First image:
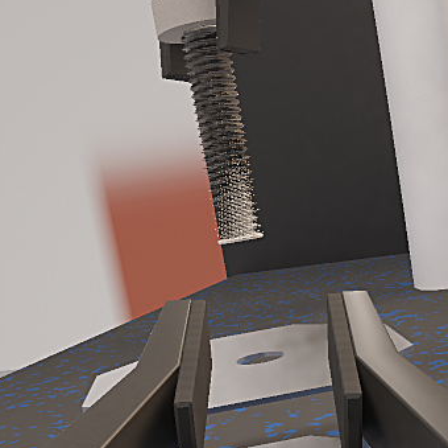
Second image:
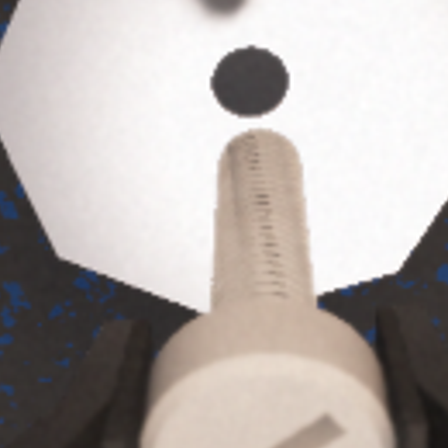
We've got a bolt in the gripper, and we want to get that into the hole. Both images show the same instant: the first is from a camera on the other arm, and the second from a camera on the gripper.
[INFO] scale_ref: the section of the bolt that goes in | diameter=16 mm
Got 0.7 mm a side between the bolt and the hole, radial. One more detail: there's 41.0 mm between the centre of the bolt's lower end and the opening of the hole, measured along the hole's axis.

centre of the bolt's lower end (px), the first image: (240, 240)
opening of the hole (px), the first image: (260, 357)
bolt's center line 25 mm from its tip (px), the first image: (227, 166)
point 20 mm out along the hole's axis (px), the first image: (250, 301)
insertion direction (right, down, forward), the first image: [0.16, 0.96, 0.21]
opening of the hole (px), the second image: (250, 82)
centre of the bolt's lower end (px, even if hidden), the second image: (259, 164)
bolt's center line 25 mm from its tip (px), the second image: (261, 231)
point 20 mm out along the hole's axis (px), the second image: (255, 120)
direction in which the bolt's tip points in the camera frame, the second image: [-0.03, -0.61, 0.79]
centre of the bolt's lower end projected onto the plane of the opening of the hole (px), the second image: (249, 80)
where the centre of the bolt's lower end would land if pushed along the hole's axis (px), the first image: (261, 357)

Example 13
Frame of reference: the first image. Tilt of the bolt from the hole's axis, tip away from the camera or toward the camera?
toward

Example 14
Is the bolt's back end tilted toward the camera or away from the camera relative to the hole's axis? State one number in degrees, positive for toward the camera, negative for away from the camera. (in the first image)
-2.9

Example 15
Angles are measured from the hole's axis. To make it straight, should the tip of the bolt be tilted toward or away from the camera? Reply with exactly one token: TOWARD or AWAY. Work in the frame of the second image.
TOWARD

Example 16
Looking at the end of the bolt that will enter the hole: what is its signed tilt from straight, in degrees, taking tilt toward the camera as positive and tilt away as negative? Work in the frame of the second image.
-1.7°
